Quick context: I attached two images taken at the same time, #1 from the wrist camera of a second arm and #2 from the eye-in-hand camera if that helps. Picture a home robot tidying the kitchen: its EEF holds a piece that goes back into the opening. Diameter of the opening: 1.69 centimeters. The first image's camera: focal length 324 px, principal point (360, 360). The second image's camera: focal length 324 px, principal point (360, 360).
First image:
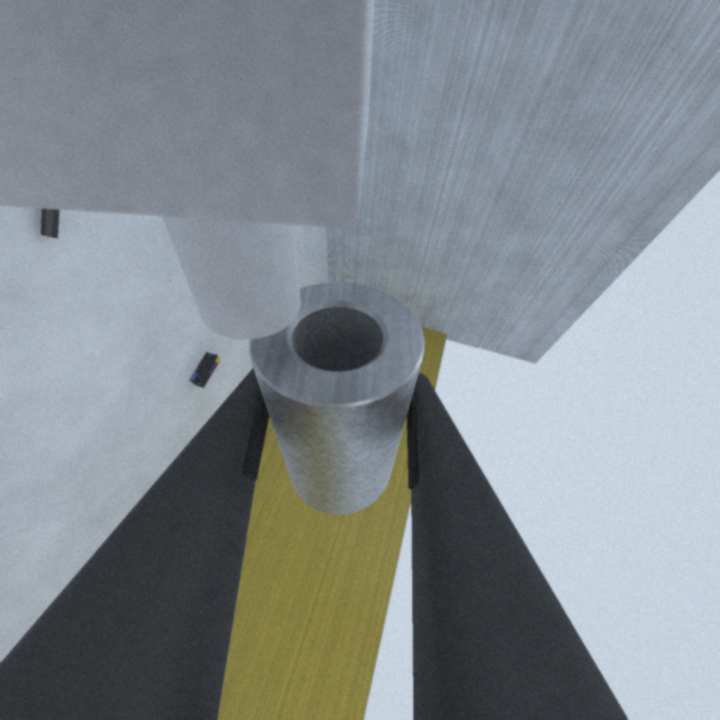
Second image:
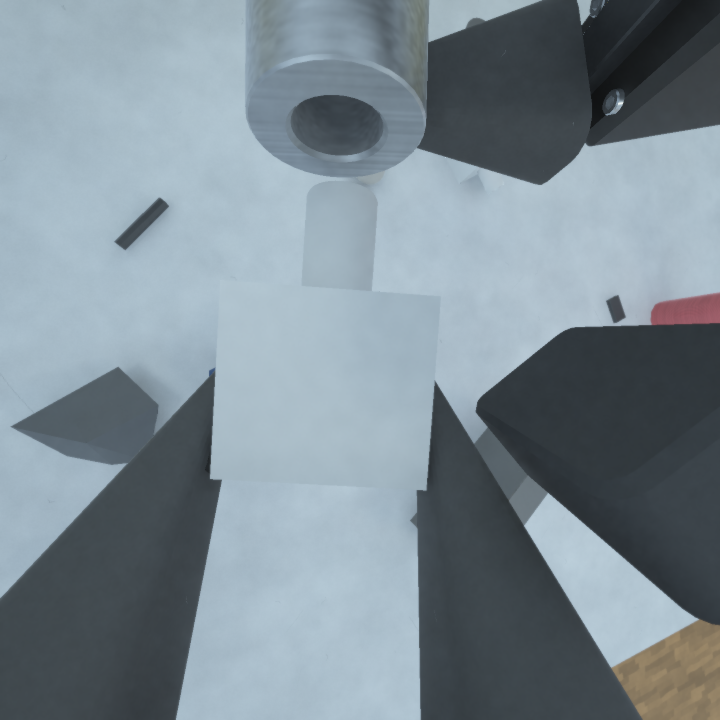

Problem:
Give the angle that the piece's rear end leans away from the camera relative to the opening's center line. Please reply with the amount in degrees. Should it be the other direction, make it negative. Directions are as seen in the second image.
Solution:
0

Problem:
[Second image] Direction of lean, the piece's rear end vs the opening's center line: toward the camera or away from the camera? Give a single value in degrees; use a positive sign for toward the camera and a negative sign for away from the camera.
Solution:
0

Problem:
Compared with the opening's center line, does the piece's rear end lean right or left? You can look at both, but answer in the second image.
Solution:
Left

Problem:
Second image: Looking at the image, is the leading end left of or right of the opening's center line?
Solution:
Right

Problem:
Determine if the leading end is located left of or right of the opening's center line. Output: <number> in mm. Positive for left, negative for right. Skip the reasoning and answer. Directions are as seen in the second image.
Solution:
-1.3

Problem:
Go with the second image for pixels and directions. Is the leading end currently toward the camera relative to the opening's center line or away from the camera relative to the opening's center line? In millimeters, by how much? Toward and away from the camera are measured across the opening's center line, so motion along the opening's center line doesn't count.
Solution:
14.3 mm away

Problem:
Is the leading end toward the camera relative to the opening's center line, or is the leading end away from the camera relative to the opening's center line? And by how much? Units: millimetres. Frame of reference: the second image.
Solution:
14.3 mm away
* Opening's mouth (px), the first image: (337, 332)
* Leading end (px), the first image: (252, 309)
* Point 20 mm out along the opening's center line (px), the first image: (335, 227)
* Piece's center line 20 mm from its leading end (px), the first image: (222, 180)
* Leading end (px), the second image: (342, 198)
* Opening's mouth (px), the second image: (337, 133)
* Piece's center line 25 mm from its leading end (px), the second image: (335, 307)
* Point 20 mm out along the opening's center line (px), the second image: (335, 244)
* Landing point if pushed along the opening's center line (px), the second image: (343, 174)
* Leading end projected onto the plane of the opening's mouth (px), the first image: (259, 331)
